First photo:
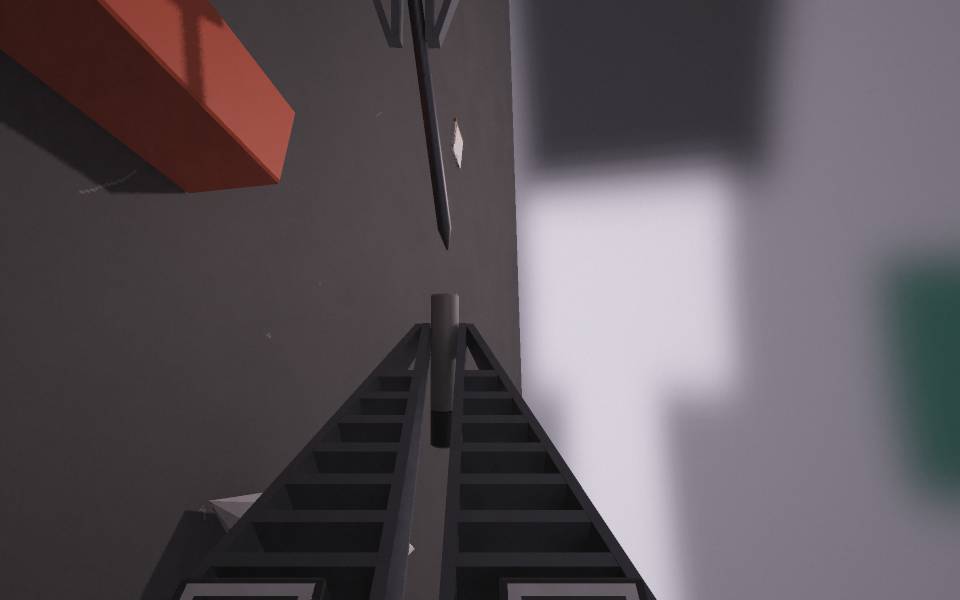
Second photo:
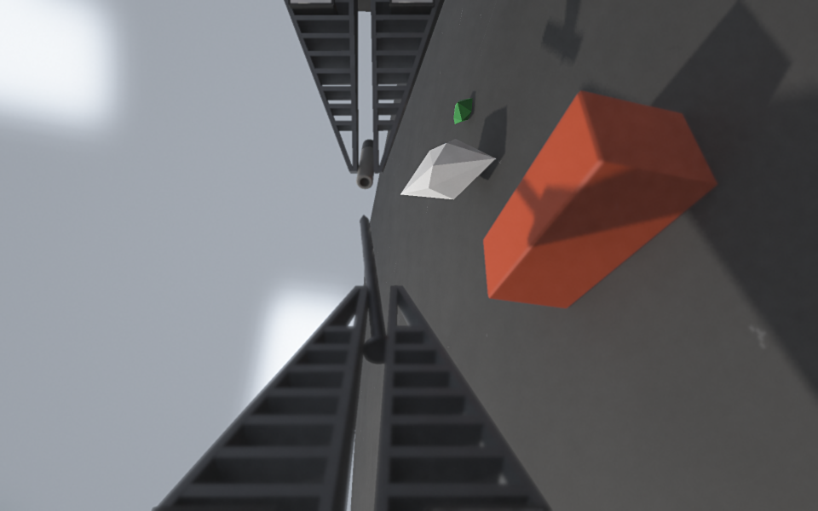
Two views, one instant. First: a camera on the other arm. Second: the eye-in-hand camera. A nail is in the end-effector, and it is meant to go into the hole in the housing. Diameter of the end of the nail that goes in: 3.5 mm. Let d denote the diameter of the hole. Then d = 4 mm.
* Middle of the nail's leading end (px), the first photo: (447,249)
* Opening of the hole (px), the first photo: (445,294)
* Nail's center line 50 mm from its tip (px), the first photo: (420,41)
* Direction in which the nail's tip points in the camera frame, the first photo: [0.13, 0.99, 0.08]
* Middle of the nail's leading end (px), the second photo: (363,215)
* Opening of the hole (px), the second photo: (364,182)
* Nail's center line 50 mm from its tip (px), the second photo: (373,292)
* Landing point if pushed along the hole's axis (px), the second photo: (365,199)
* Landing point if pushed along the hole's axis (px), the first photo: (447,296)
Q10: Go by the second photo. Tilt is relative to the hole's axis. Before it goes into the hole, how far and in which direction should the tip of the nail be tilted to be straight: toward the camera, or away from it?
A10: 9° toward the camera
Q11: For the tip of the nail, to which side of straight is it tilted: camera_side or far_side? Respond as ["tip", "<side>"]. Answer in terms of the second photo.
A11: ["tip", "far_side"]
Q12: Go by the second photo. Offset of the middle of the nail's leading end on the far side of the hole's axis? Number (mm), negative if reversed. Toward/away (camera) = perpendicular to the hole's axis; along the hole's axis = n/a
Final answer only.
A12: 7.4
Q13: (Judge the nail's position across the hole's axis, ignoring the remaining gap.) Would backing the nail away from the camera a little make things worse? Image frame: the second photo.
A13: Yes
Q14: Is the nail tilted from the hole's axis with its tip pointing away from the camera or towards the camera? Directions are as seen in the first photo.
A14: Away
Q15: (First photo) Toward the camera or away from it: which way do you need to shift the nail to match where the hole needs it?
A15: Toward
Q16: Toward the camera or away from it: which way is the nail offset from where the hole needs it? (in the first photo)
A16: Away
